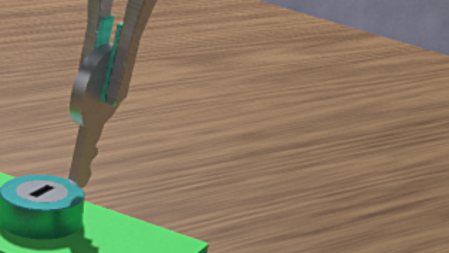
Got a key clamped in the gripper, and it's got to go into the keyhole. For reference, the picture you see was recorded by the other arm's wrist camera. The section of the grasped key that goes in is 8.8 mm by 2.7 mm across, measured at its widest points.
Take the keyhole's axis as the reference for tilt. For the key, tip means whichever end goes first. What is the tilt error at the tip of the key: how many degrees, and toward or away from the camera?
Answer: 3.2° away from the camera
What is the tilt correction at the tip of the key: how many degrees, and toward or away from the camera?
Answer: 3.2° toward the camera
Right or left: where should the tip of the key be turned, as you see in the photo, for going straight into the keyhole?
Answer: right
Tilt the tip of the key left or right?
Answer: Right
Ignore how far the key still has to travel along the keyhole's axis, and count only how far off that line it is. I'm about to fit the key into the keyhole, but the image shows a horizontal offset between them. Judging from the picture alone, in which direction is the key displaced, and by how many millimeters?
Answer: Right, 10.4 mm.
